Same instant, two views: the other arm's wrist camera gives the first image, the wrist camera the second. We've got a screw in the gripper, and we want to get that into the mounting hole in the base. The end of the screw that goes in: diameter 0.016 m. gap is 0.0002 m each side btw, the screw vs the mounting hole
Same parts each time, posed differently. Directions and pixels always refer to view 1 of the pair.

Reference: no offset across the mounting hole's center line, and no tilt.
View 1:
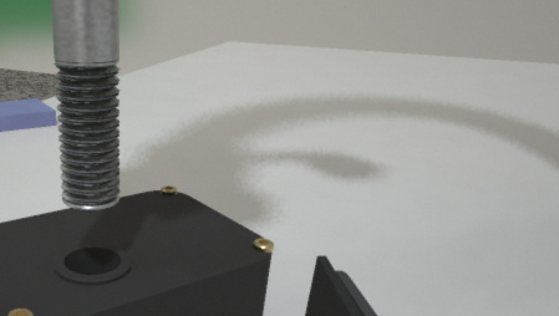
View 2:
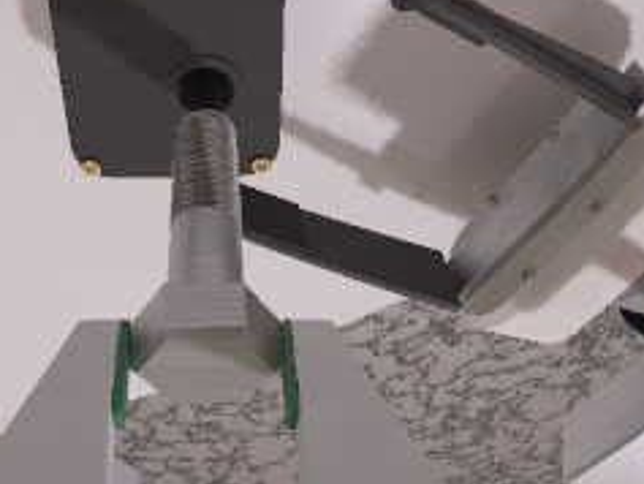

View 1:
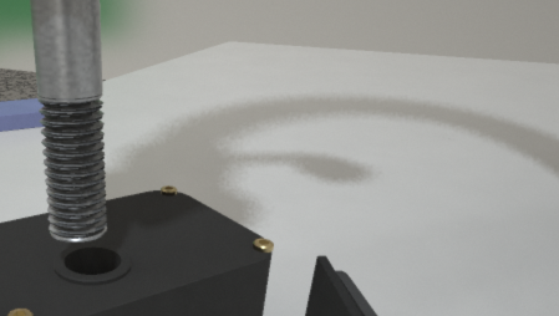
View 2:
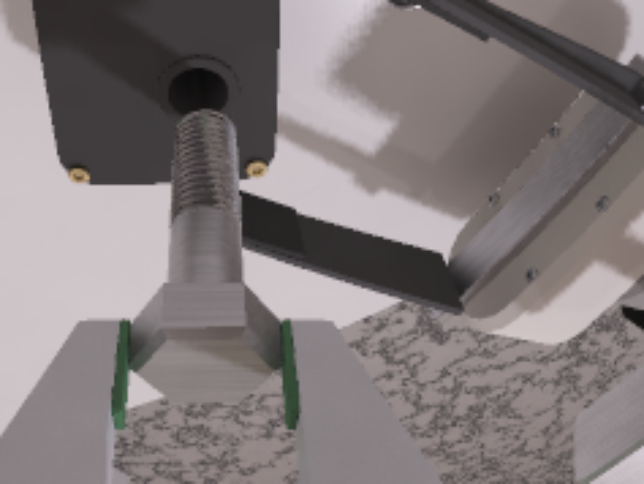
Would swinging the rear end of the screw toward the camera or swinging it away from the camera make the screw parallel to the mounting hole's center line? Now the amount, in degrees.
toward, 2°

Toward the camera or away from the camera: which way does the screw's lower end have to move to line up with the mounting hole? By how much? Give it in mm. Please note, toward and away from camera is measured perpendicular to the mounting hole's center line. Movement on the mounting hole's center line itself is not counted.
away, 3 mm

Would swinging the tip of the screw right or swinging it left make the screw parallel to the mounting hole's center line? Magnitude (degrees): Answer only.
left, 1°

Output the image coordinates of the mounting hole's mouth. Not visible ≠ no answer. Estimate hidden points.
x=92, y=260

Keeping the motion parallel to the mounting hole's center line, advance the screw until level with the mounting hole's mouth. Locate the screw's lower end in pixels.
x=79, y=266

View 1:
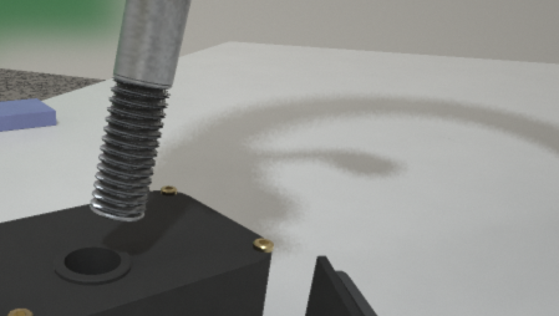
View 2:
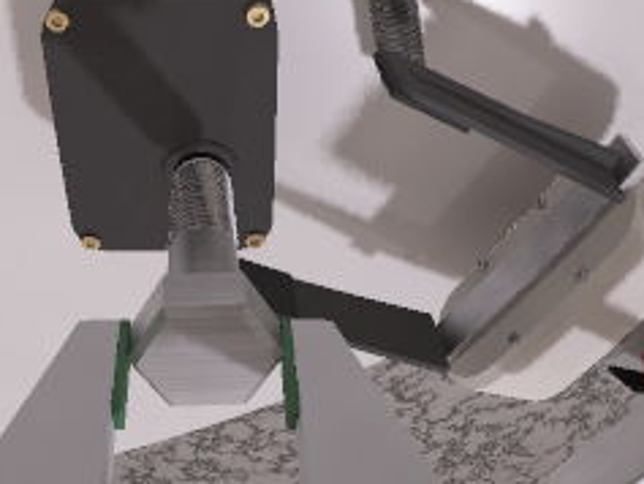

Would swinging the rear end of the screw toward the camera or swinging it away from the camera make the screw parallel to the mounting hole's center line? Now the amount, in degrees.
toward, 4°

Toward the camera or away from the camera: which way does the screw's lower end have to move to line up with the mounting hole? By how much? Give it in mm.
toward, 3 mm

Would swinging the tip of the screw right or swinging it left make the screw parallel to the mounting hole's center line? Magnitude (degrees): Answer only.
right, 11°

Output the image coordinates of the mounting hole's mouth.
x=92, y=260

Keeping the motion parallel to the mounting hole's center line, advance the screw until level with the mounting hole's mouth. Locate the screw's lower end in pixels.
x=116, y=254

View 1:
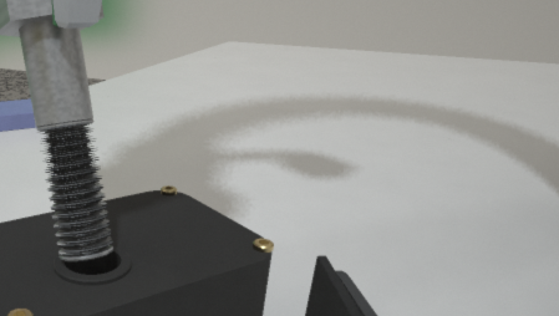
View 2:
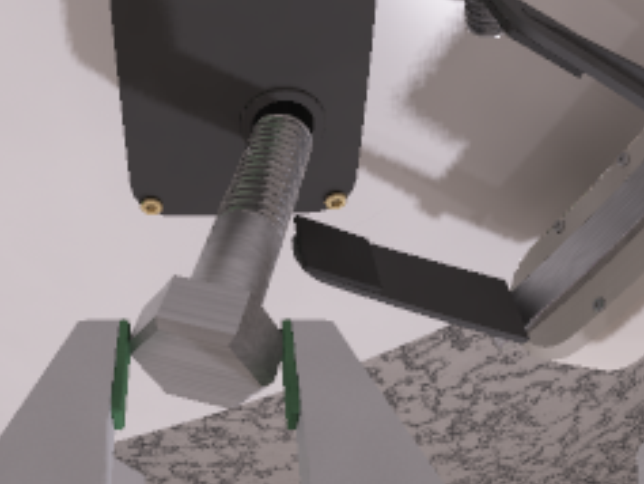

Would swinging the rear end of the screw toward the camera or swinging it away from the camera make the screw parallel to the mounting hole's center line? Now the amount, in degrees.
toward, 16°

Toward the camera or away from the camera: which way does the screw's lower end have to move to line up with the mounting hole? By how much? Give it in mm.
away, 1 mm

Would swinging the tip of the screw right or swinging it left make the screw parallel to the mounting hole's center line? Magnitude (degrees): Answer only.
left, 7°

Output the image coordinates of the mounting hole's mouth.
x=92, y=260

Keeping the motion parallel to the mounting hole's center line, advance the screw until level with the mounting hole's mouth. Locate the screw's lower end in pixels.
x=87, y=261

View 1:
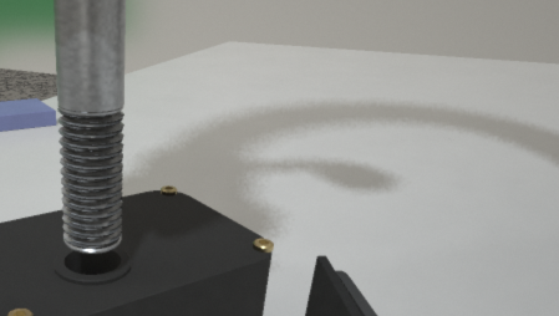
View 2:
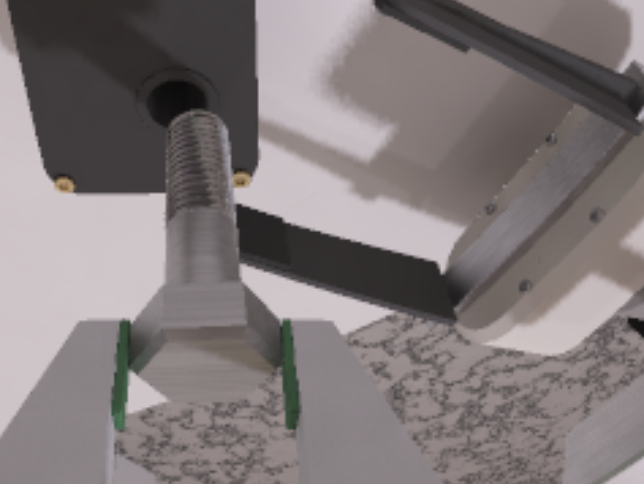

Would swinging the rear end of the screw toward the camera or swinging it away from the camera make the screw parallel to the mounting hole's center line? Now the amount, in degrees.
away, 2°

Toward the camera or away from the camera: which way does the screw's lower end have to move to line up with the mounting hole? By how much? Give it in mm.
away, 6 mm

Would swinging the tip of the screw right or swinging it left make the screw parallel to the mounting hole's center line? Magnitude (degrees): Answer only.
right, 1°

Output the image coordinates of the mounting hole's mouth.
x=92, y=260

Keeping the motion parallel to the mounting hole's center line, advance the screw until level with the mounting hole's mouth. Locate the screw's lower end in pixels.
x=93, y=270
